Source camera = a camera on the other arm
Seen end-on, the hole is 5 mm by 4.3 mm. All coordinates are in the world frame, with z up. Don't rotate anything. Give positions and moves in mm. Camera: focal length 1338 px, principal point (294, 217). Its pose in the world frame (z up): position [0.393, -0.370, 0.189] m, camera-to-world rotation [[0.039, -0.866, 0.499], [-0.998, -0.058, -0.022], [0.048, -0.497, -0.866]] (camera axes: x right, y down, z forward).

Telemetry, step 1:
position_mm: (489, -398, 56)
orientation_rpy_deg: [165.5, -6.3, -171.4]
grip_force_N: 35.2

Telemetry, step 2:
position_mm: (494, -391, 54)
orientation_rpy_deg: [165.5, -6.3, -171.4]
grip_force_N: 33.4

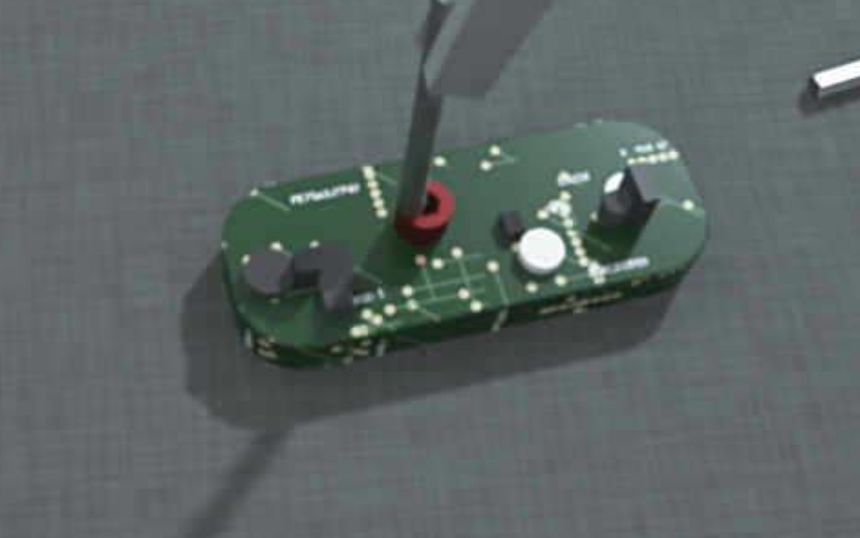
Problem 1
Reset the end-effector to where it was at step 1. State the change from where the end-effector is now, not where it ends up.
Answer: (-5, -7, 2)
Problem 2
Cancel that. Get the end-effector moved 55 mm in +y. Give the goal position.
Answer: (494, -336, 54)
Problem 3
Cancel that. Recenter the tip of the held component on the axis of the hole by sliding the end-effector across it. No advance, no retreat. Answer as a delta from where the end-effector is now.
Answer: (1, -2, 0)
